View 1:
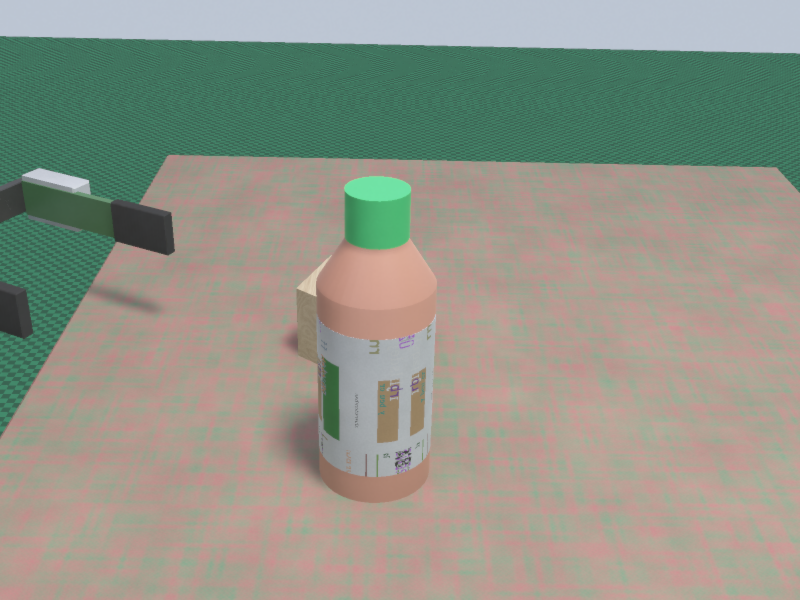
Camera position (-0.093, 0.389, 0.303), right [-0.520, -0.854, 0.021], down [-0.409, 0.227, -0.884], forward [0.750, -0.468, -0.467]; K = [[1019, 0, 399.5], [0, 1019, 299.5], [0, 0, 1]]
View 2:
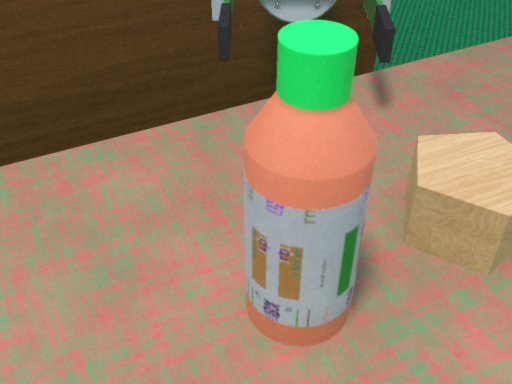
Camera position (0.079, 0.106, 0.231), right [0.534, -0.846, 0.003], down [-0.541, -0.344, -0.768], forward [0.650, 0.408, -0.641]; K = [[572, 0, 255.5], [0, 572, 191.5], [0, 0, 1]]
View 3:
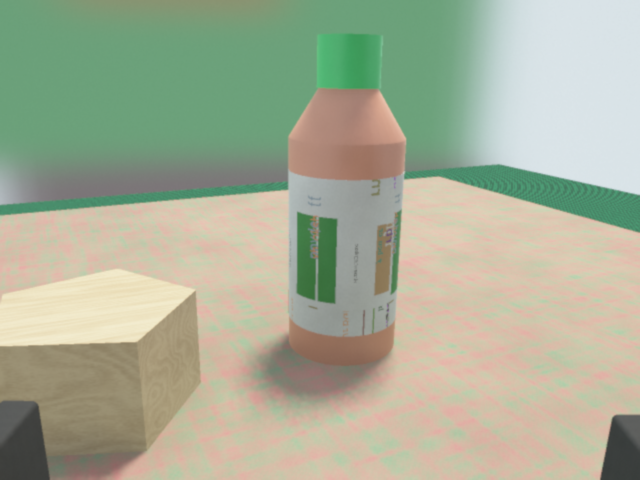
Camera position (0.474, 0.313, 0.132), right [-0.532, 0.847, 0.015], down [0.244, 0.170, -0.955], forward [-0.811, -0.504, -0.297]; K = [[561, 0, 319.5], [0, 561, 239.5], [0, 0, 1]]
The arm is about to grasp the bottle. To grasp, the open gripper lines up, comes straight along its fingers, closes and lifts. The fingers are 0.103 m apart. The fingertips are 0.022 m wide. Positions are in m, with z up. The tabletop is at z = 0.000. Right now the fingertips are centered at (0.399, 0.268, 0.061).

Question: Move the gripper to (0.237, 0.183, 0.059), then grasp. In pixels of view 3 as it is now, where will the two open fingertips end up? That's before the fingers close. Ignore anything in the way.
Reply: (247, 217) and (453, 221)

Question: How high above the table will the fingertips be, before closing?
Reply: 0.059 m

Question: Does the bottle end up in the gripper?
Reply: Yes.

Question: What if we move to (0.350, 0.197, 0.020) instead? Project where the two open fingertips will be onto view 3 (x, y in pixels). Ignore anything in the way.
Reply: (73, 401) and (372, 408)
